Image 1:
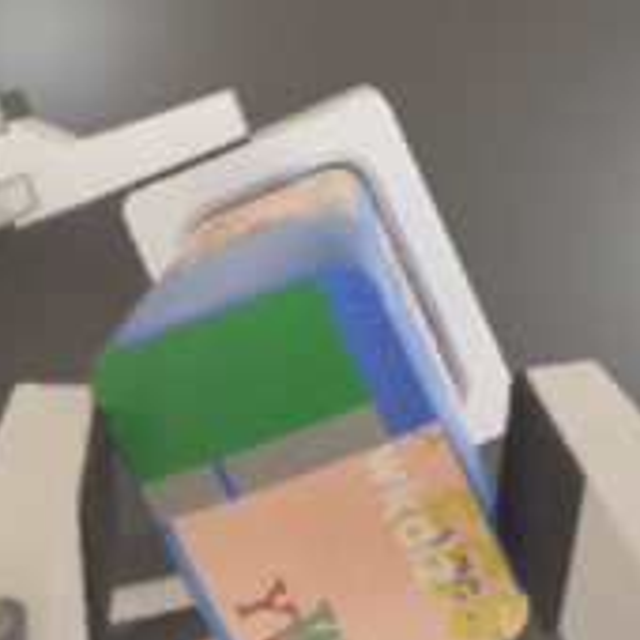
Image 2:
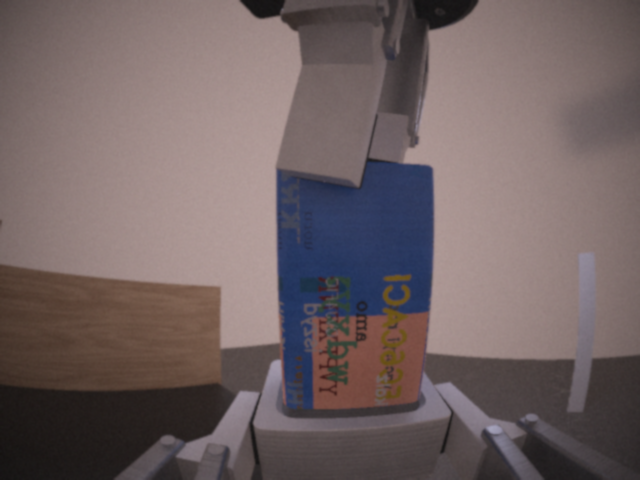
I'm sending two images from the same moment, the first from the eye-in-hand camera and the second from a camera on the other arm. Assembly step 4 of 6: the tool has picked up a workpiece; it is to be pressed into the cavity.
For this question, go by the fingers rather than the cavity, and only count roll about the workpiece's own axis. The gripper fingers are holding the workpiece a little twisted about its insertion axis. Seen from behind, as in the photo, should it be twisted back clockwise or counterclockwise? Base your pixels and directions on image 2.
Clockwise
